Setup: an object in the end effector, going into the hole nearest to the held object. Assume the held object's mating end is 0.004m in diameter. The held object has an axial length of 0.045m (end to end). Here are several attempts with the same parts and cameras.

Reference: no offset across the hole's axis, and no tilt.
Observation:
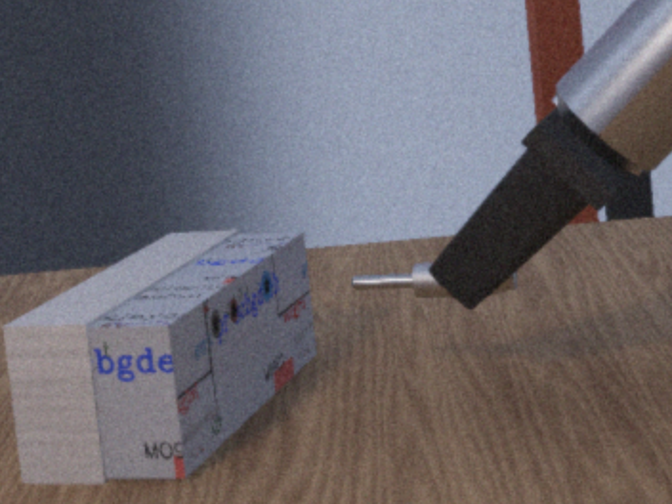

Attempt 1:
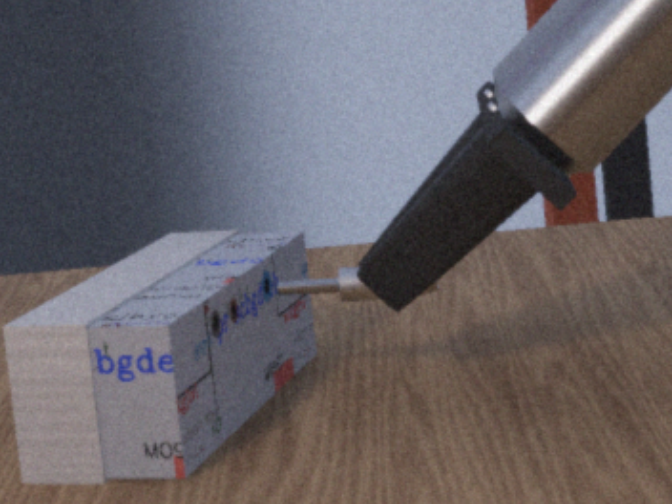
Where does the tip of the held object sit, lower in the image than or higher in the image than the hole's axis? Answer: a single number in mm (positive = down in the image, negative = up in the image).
+0.9

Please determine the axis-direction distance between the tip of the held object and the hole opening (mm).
3.4 mm

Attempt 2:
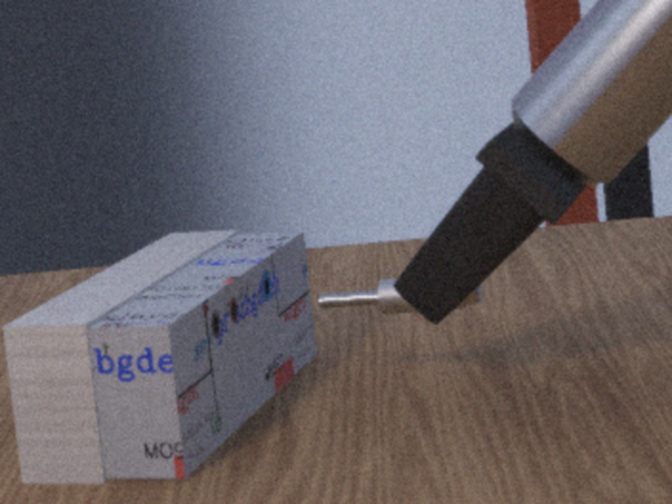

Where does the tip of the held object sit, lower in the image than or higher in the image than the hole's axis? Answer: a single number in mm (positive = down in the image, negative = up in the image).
+4.8

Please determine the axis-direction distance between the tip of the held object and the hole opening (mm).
15.5 mm

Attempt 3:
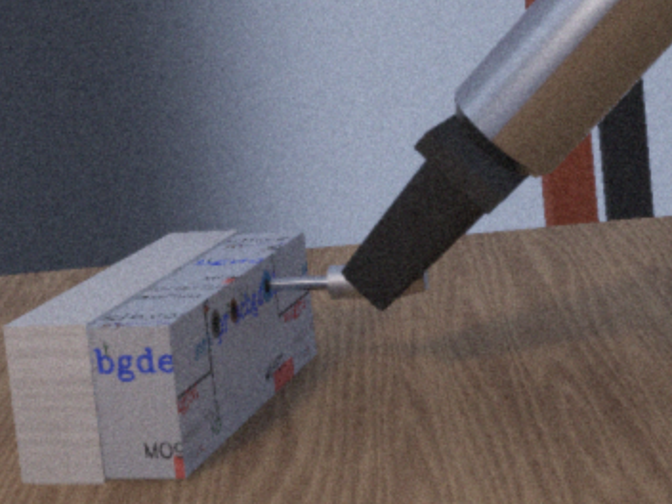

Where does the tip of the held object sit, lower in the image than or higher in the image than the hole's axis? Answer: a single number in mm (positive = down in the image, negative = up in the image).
-0.4

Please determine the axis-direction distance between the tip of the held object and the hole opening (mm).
0.4 mm

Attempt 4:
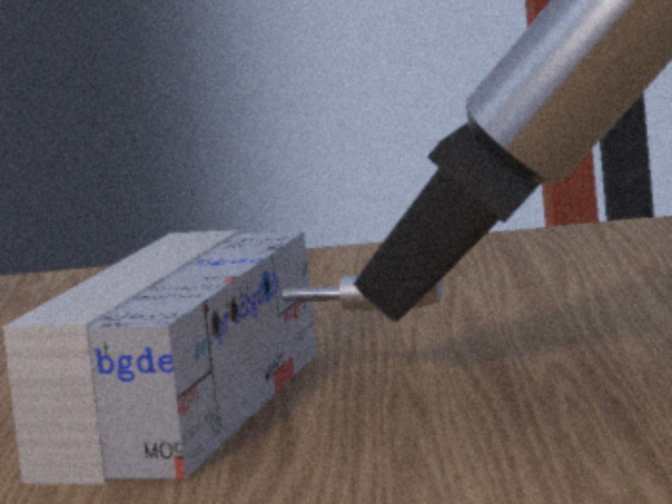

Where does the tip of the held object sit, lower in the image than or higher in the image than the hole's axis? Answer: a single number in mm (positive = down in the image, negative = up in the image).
+2.8

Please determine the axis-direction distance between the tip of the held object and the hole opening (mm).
4.1 mm

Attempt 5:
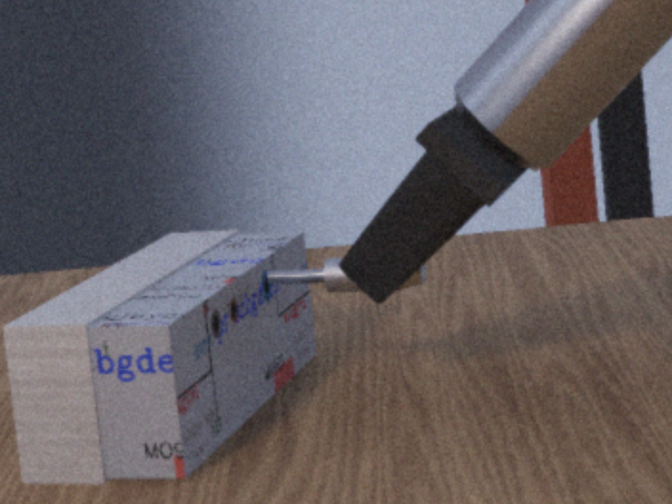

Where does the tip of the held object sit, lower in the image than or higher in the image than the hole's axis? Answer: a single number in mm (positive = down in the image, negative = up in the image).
-2.3

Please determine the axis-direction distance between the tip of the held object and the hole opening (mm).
0.1 mm

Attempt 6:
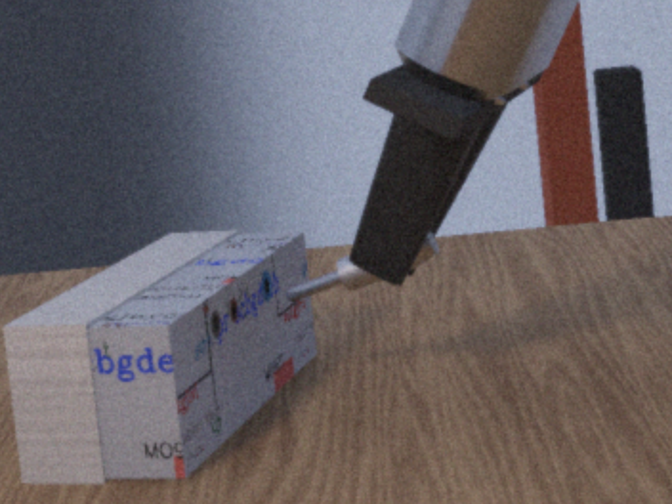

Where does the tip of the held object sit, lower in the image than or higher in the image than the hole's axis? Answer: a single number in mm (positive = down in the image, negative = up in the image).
+3.0

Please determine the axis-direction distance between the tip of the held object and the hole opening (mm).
6.5 mm
